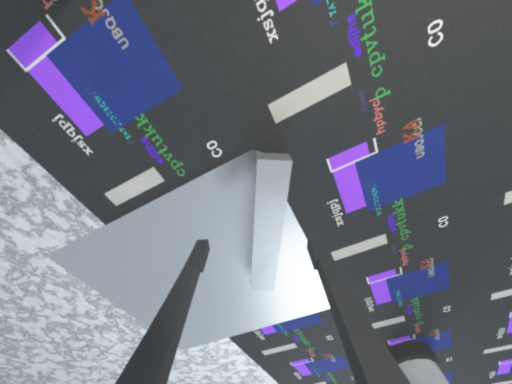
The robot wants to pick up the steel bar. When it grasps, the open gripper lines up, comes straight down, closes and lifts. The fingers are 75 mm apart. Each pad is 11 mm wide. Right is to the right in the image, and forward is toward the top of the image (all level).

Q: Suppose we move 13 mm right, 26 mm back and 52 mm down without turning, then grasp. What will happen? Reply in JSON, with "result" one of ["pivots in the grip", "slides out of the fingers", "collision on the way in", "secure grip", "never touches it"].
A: {"result": "secure grip"}

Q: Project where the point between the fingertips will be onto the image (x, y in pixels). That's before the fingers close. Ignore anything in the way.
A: (269, 227)

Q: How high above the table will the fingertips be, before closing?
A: 8 mm

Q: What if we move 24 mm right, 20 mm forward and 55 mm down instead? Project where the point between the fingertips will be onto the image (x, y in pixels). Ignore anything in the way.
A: (282, 187)

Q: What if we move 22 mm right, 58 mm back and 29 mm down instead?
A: (278, 264)

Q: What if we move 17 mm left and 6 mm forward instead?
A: (235, 237)

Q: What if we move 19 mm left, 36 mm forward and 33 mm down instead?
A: (234, 181)

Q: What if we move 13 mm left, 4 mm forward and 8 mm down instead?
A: (242, 232)

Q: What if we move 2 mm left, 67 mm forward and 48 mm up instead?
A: (255, 196)

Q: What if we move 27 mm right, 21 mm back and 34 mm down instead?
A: (284, 234)

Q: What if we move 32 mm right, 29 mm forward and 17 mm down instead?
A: (299, 198)
